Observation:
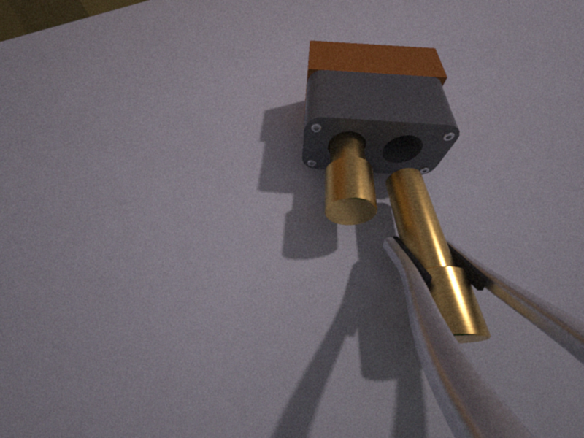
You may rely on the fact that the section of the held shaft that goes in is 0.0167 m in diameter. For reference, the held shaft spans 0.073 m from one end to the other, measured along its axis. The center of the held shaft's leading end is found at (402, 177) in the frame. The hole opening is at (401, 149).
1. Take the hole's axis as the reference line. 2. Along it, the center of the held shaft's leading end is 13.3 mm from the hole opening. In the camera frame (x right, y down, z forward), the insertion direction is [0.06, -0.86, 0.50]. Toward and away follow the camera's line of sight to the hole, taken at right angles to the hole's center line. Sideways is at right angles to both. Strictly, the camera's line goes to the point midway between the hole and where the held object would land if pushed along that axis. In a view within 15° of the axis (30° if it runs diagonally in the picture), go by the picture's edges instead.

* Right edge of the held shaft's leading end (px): (417, 173)
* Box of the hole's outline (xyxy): [382, 135, 422, 162]
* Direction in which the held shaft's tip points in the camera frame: [0.00, -0.84, 0.54]
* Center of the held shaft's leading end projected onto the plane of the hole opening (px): (398, 157)
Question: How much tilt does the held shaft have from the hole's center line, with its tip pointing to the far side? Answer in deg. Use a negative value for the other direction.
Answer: 1
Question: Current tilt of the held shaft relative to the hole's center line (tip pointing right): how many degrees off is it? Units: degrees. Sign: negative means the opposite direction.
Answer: -4
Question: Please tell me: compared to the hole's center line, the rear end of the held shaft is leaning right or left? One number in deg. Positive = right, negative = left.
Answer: 4
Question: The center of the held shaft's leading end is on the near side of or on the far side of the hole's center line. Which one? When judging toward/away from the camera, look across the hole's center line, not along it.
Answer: Far side
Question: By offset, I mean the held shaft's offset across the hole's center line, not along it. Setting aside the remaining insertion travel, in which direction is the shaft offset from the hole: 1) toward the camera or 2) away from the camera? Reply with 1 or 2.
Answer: 2
